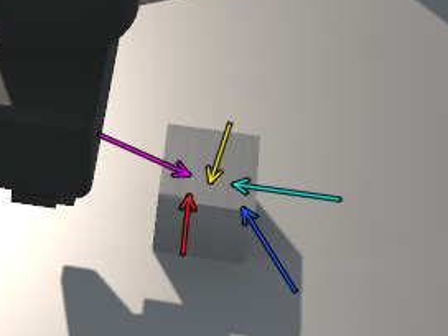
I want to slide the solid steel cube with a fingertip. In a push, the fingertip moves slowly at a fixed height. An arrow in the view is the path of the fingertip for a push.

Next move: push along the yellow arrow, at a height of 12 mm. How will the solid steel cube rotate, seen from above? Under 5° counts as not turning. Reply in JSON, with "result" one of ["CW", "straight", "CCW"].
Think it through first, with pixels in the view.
The push goes from (229, 123) to (210, 182).
In the view, it goes mostly down.
The center of mass is at (205, 193). Projected to the push's height, it's at (203, 206).
The push's line passes through the center of mass.
Pushing down, through the center of mass, slides it with almost no turn.
Answer: {"result": "straight"}
